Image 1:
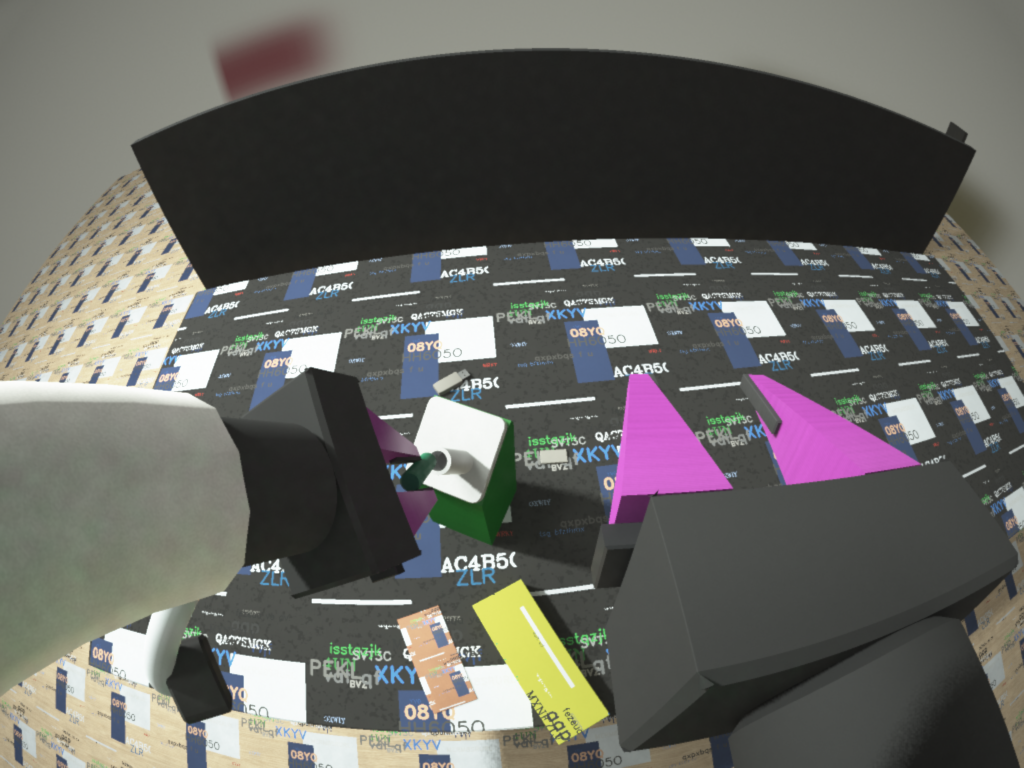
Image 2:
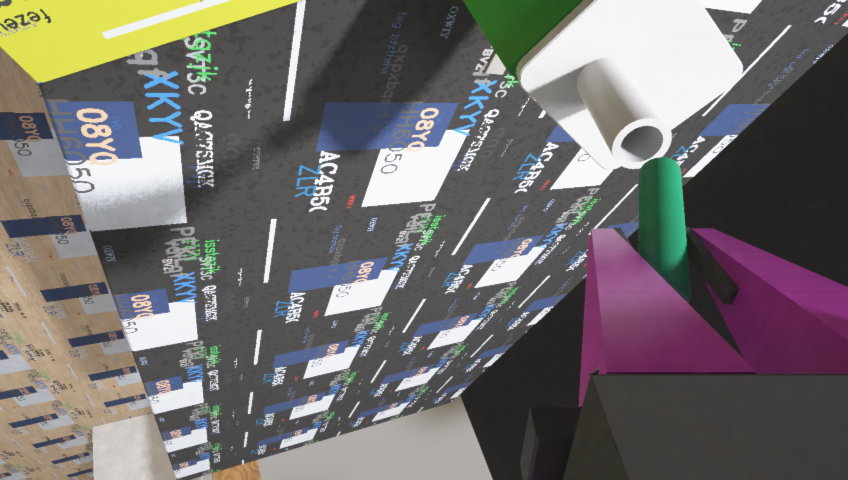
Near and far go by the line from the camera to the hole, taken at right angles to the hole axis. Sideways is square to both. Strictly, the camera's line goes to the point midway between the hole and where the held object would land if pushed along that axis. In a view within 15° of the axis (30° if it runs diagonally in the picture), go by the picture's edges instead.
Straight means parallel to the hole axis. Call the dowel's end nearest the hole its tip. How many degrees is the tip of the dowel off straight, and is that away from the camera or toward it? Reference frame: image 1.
12°, away from the camera

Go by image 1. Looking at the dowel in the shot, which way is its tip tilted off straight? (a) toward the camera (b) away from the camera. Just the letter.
b

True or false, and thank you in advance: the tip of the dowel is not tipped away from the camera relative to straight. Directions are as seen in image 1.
False

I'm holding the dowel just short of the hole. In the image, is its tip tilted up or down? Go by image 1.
Up

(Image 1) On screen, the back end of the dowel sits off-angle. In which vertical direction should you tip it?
Up
